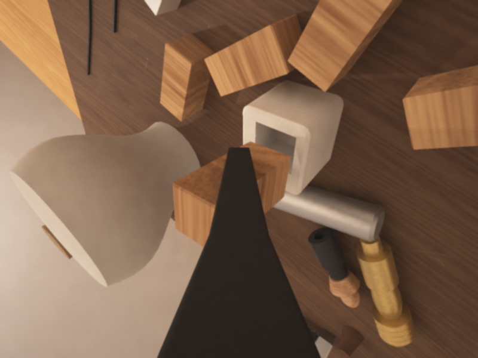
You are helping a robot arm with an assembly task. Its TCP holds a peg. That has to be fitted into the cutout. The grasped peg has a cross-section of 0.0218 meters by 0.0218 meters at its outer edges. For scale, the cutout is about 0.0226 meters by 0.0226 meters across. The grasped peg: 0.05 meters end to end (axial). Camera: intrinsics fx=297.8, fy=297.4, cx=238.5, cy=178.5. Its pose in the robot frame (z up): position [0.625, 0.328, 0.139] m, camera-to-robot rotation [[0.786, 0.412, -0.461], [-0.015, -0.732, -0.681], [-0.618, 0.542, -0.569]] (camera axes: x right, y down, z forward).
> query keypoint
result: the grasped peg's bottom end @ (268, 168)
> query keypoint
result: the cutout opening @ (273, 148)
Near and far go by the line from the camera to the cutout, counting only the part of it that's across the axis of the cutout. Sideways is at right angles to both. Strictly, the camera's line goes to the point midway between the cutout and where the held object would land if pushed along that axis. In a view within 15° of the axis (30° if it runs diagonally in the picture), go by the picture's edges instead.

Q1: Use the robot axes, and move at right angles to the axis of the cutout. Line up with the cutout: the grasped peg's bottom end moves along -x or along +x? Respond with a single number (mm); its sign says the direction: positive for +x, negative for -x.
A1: -4.4
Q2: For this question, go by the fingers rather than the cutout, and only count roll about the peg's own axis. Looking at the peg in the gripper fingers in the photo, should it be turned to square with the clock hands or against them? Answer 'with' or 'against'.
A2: against
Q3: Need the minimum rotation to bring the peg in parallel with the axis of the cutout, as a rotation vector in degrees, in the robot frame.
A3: [11, -1, 0]
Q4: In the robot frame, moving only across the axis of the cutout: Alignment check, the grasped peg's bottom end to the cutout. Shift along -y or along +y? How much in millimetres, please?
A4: 3.2 mm +y
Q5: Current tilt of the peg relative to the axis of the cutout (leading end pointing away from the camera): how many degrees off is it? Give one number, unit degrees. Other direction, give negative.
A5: 10
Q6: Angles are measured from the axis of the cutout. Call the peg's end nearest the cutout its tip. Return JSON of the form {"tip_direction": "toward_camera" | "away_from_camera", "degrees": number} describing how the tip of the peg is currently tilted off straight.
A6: {"tip_direction": "away_from_camera", "degrees": 10}
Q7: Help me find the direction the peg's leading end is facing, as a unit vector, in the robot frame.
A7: [-0.01, -0.19, -0.98]
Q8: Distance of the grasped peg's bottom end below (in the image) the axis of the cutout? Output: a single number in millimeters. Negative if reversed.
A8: 5.4
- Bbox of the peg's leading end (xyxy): [248, 142, 290, 194]
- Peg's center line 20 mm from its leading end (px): (243, 186)
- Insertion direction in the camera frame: [0.62, -0.54, 0.57]
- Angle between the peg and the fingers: 37 deg
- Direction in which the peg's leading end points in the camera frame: [0.60, -0.39, 0.70]
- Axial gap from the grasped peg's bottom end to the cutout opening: 11.2 mm
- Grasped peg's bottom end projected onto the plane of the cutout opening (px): (280, 156)
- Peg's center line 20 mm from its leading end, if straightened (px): (242, 192)
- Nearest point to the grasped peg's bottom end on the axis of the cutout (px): (260, 160)
